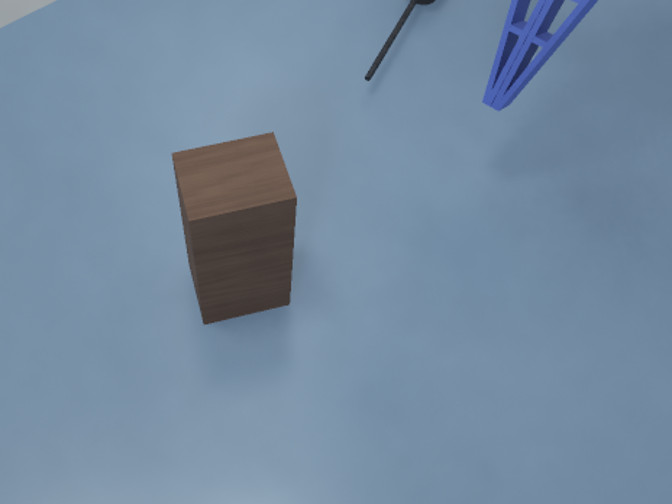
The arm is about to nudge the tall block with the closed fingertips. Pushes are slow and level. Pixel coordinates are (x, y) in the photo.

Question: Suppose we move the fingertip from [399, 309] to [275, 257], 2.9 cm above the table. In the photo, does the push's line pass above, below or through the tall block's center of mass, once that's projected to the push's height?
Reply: Through it

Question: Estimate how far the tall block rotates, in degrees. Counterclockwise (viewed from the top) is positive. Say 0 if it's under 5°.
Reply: 0
